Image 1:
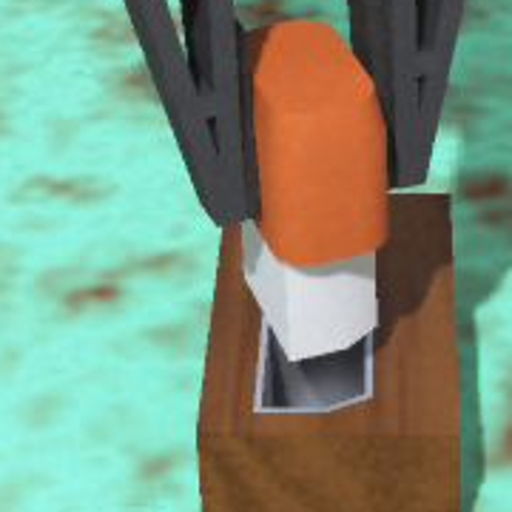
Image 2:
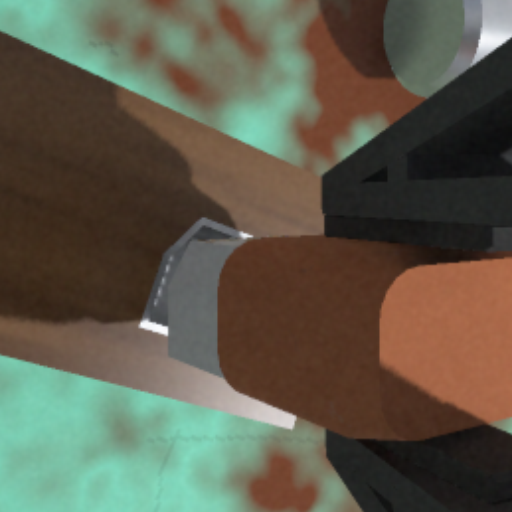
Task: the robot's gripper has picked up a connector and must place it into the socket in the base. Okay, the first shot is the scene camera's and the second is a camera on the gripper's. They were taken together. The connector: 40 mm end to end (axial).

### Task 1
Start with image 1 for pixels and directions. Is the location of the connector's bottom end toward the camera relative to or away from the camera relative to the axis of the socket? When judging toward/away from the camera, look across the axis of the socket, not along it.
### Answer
Away

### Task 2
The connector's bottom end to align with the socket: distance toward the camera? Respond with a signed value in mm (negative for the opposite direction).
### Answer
2.9

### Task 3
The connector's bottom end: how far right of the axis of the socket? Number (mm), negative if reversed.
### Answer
-0.1

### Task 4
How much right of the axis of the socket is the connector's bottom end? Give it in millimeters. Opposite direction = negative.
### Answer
-0.1

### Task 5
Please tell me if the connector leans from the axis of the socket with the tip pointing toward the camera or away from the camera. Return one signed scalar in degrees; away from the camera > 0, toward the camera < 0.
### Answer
3

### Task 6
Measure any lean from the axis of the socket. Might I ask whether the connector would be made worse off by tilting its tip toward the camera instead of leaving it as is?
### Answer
No

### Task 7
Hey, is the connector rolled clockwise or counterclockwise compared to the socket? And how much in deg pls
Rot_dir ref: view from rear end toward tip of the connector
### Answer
Counterclockwise, 21°
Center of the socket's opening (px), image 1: (315, 362)
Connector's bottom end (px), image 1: (312, 308)
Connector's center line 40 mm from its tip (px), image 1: (302, 67)
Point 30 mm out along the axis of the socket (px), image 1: (308, 182)
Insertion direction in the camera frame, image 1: [0.06, 0.88, 0.46]
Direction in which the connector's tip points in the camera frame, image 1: [0.07, 0.86, 0.50]
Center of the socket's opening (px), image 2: (232, 291)
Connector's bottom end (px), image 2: (240, 291)
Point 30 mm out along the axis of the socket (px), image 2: (365, 317)
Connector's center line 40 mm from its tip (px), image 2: (476, 341)
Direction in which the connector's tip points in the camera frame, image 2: [-0.57, 0.00, 0.82]
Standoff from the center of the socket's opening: 7.2 mm
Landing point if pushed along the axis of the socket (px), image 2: (214, 287)
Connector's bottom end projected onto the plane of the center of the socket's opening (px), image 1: (314, 350)
